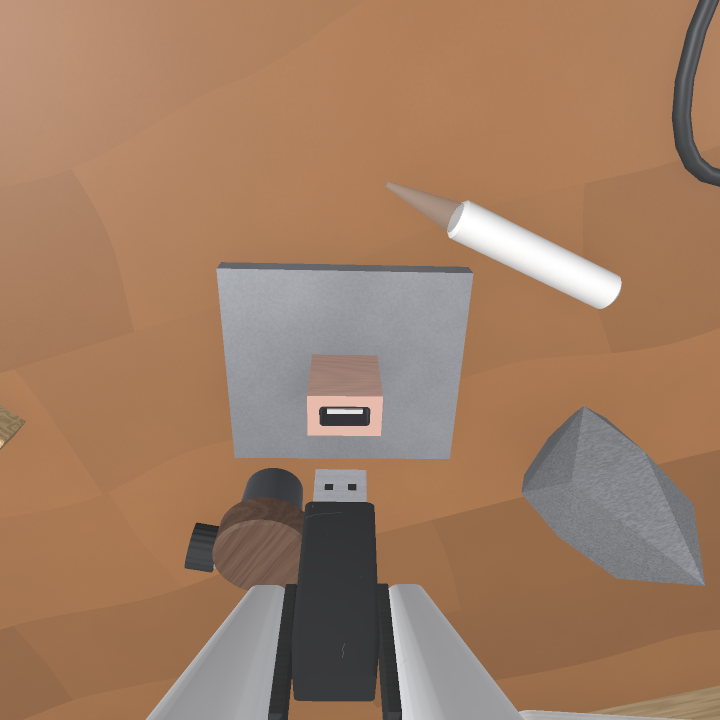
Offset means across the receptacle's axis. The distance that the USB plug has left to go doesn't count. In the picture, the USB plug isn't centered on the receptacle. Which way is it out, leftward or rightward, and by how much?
Leftward, 1 mm

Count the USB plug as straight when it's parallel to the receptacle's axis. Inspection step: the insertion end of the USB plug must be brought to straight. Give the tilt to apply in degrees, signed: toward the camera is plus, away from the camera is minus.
-8°

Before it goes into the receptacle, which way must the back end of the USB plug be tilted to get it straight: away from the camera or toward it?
The back end must be tilted 8° toward the camera.

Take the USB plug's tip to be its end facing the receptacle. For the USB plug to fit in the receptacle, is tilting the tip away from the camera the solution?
Yes

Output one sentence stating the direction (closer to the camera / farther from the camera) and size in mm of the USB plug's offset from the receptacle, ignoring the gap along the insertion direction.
The USB plug is 5 mm farther from the camera.

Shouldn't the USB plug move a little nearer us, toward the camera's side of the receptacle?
Yes
